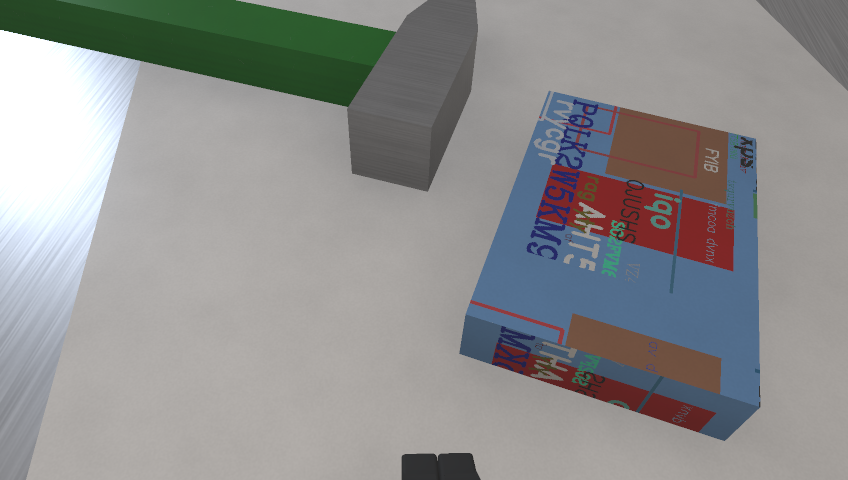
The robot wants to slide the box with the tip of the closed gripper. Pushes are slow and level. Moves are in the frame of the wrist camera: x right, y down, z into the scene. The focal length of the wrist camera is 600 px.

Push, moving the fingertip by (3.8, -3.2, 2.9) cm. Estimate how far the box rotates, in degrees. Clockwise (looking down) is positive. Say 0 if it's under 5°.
0
